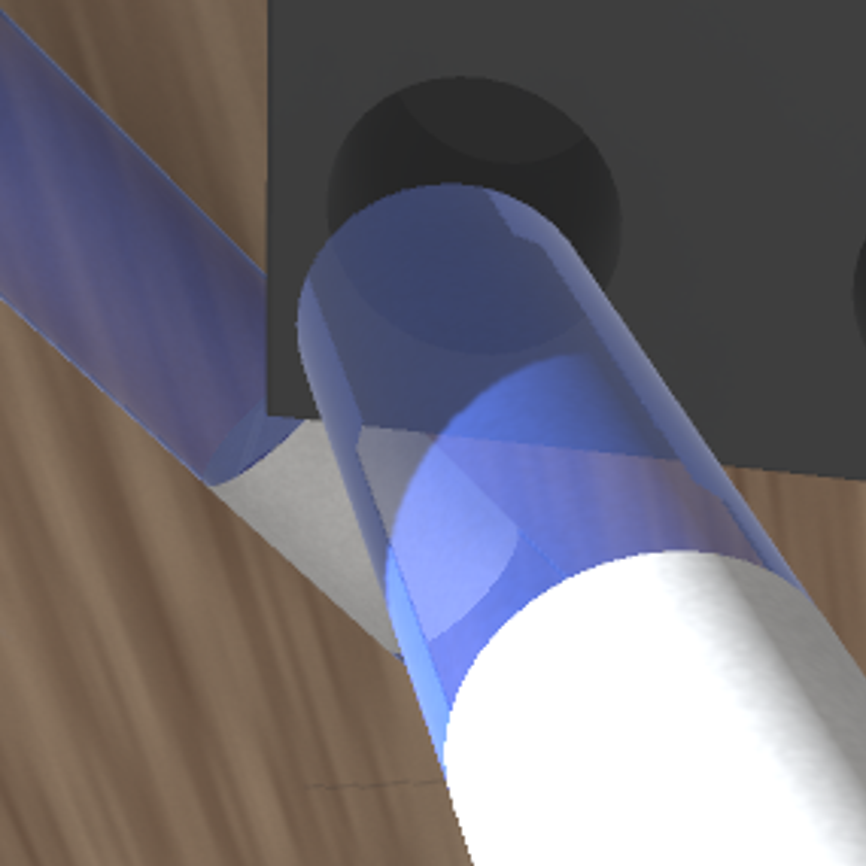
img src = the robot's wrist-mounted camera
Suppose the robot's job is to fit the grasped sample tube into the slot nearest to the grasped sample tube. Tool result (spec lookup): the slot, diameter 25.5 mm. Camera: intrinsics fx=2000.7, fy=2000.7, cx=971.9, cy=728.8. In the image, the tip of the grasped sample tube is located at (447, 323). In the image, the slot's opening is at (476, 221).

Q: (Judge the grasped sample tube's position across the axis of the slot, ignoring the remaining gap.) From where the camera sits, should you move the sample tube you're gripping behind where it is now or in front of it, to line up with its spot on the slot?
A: Behind
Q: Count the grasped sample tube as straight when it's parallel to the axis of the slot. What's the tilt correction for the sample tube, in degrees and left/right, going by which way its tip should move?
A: 14° right
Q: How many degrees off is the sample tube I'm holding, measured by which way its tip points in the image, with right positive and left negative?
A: -14°
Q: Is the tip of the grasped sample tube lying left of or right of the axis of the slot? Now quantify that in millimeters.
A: 0.9 mm left
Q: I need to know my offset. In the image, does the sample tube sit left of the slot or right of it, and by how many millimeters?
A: Left of it, 0.9 mm
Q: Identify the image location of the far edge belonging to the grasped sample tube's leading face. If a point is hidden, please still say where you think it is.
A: (430, 442)
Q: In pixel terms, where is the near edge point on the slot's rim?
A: (499, 81)
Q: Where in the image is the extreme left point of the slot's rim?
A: (327, 188)
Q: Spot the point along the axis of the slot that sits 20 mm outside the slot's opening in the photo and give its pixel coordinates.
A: (462, 311)
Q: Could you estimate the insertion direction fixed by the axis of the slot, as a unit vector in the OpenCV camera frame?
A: [-0.14, -0.57, 0.81]
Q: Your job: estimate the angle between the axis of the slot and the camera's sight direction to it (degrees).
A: 21
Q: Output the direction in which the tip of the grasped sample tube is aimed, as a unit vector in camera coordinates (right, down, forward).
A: [-0.39, -0.53, 0.75]
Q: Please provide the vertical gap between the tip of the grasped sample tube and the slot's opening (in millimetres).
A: 30.4
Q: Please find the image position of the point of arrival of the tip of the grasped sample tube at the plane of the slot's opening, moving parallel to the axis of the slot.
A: (471, 183)
